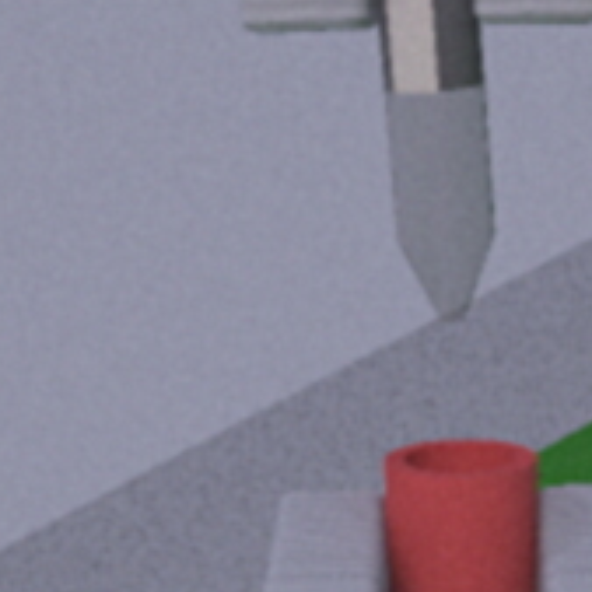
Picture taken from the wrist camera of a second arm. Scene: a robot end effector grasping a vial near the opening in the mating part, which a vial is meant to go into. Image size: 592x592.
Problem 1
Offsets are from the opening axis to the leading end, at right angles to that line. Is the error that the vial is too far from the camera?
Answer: No
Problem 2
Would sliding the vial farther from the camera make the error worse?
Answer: No
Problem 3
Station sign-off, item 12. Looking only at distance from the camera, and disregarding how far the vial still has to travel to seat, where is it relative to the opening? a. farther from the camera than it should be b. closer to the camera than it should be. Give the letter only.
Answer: b
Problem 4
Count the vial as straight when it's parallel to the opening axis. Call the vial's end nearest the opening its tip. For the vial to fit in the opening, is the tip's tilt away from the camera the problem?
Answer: Yes
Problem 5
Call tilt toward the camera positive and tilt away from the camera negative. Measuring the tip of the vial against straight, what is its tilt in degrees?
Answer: -7°
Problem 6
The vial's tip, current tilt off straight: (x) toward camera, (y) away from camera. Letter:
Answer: y
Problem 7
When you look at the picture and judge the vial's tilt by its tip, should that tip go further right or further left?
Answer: The tip should go further left.
